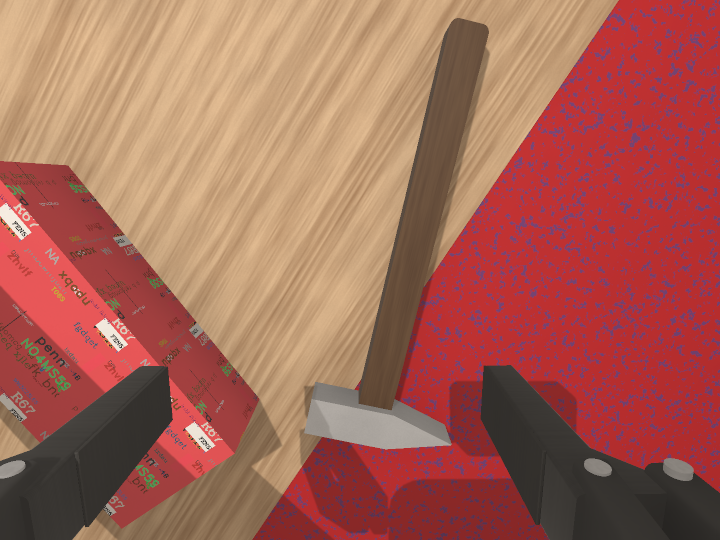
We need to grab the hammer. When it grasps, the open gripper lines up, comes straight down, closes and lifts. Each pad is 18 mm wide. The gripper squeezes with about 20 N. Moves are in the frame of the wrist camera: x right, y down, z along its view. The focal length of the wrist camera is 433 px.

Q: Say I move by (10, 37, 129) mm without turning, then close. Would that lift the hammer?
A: Yes.

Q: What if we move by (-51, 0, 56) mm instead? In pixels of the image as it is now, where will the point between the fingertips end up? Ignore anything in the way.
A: (221, 356)

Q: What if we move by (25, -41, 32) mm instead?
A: (398, 263)

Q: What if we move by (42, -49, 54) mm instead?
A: (431, 245)

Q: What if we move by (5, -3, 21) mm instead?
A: (344, 366)

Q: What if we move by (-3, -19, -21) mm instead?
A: (307, 341)

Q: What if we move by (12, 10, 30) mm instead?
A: (362, 397)

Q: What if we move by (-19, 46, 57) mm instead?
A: (292, 459)

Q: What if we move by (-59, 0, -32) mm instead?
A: (67, 431)
